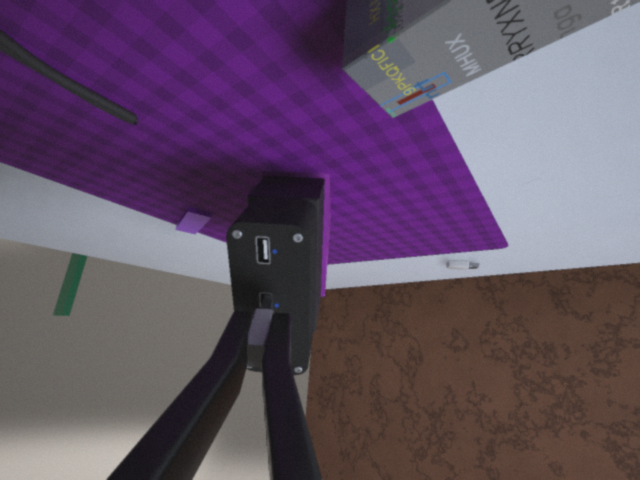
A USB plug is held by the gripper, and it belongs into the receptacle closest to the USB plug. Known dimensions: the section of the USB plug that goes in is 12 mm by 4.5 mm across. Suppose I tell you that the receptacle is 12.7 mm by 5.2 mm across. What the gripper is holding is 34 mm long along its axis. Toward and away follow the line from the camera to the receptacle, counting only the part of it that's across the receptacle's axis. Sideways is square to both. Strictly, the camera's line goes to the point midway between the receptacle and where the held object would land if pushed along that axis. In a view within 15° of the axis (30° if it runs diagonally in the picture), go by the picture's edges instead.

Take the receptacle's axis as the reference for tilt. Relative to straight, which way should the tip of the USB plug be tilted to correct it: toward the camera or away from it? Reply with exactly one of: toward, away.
toward
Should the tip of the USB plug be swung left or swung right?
It should be swung right.
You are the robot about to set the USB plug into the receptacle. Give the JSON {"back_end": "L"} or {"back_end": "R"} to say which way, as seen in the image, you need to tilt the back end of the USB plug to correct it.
{"back_end": "L"}
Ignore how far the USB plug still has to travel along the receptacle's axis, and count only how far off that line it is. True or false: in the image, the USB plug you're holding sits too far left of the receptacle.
False
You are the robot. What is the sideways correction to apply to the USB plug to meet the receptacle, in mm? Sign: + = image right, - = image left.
-1.4 mm
